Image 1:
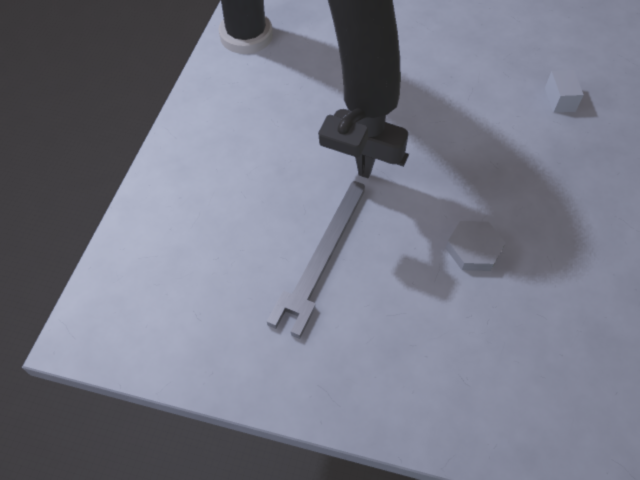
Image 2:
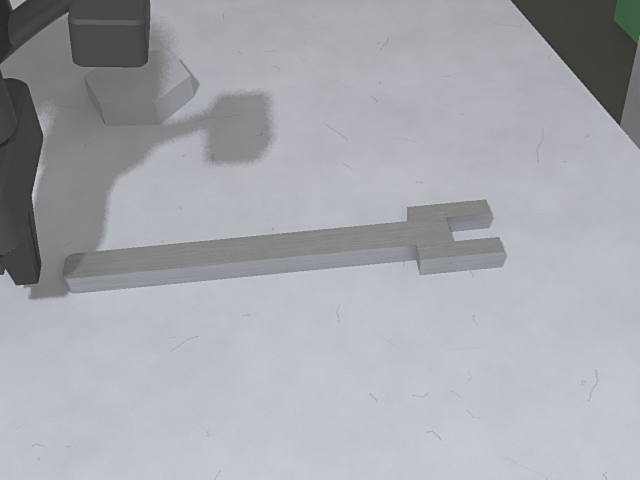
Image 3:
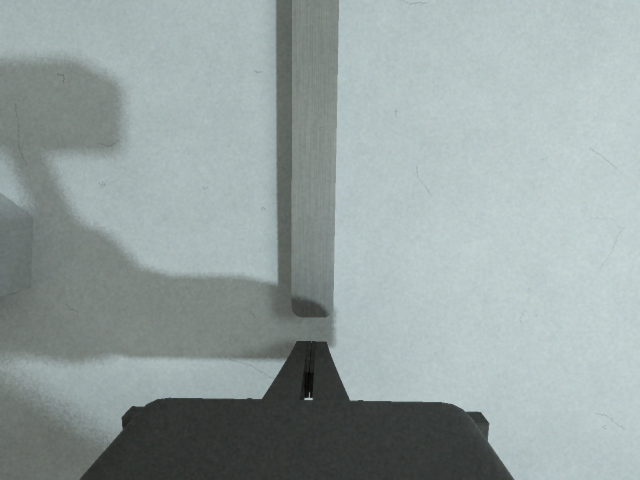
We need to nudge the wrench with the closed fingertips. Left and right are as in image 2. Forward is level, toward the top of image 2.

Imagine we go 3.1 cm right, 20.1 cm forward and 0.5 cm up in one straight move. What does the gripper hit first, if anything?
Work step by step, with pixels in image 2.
Path of the gripper's tip: [29, 275] to [135, 70]
Height above the table: 0.7 cm to 1.2 cm
After 14.5 cm, a finger hits the hexagonal block at [118, 102].
Answer: The hexagonal block
